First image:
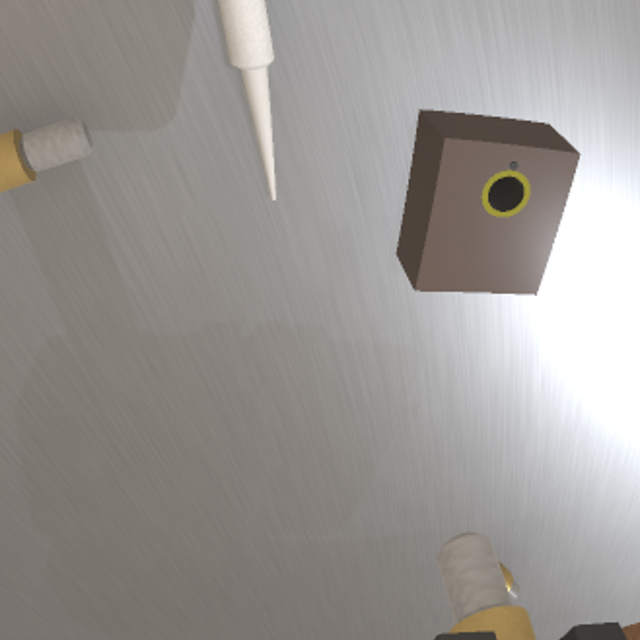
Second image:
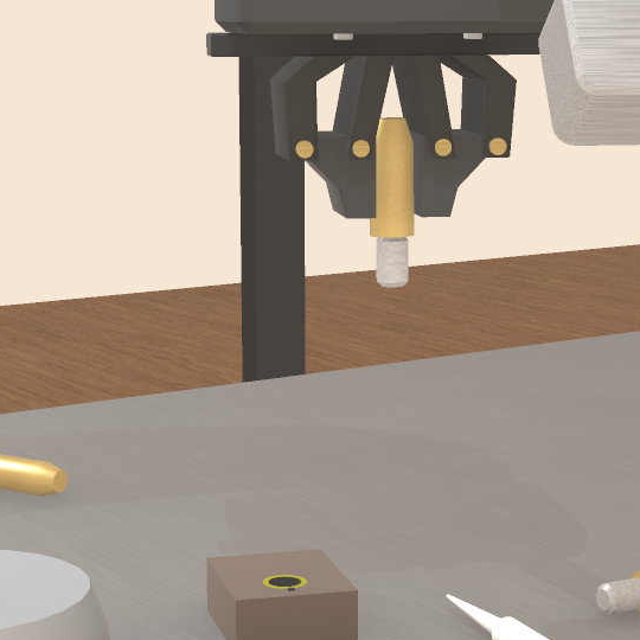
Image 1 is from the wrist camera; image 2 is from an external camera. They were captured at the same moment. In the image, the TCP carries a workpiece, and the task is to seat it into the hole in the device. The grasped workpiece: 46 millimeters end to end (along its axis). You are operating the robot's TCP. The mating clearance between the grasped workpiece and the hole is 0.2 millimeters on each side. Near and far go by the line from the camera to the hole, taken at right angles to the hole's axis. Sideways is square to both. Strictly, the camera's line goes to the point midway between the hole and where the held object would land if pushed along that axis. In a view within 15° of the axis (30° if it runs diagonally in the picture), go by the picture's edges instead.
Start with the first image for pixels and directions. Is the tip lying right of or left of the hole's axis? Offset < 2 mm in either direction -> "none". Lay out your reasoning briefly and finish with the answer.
Tip at (461, 544), hole at (506, 194)
Gap along the axis ≈ 78.1 mm
Pushed straight in, it lands at (349, 248)
Its miss has a component of 162.1 px left
Scale that way ≈ 4.34 px/mm
Offset = 162.1 / 4.34 = 37.4 mm
So: Left
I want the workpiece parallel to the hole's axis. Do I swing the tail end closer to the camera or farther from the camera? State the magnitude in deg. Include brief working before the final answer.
Tip at (461, 544)
10 mm back along its center line: (480, 602)
If it were straight, that would be at (479, 602)
The difference has a component of 0.5 px farther from the camera
At about 3.15 px/mm, that's 0.5 / 3.15 = 0.2 mm
Its tail end leans asin(0.2 / 10) = 1° that way, so its tip points closer to the camera
So: Closer, 1 deg
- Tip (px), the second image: (392, 285)
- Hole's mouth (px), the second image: (284, 581)
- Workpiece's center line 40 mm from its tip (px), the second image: (390, 139)
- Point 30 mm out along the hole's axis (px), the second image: (284, 475)
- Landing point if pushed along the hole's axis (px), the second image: (390, 555)
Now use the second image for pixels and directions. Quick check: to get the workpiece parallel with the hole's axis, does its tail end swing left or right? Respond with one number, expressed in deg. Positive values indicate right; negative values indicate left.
1
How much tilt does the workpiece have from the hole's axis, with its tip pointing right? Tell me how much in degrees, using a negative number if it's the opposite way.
1
